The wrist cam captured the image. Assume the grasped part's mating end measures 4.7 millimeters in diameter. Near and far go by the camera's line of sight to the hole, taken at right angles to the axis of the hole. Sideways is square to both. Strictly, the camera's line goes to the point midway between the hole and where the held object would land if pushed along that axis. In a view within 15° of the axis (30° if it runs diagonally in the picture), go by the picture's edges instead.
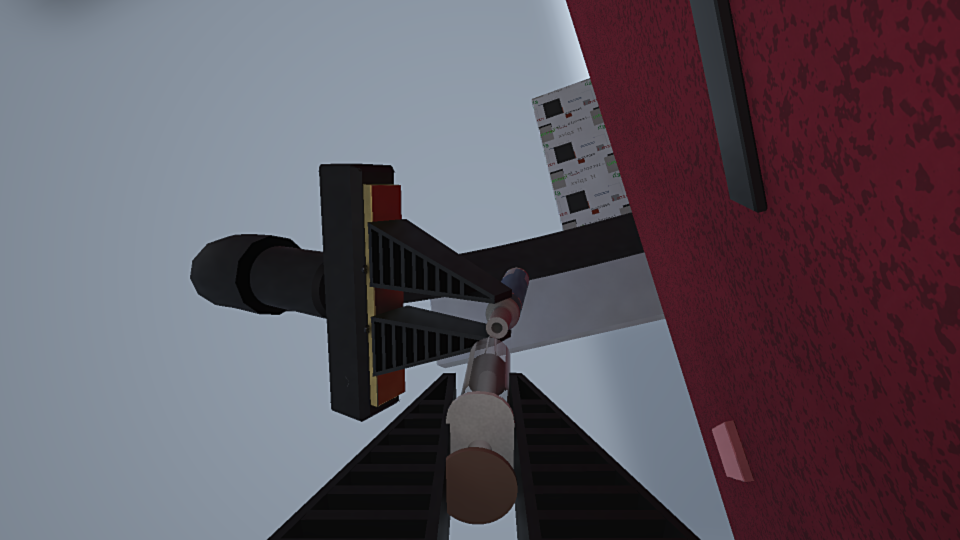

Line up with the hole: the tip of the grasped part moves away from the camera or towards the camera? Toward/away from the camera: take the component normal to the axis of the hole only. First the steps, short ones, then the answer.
Tip at x=491, y=339, hole at x=496, y=327
Gap along the axis ≈ 11.1 mm
Pushed straight in, it lands at x=495, y=331
Its miss has a component of 4.4 px away from the camera
Scale that way ≈ 2.12 px/mm
Offset = 4.4 / 2.12 = 2.1 mm
Answer: Towards
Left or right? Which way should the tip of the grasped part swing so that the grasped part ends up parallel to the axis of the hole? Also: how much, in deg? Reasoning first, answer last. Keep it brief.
Tip at x=491, y=339
50 mm back along its center line: x=486, y=393
If it were straight, that would be at x=471, y=388
The difference has a component of 15.0 px right
At about 3.07 px/mm, that's 15.0 / 3.07 = 4.9 mm
Its tail end leans asin(4.9 / 50) = 6° that way, so its tip points left
Answer: 6° right
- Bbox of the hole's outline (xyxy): [491, 322, 502, 333]
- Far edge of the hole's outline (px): x=494, y=332
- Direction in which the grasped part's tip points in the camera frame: [0.06, -0.21, 0.98]
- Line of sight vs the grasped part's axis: 20°
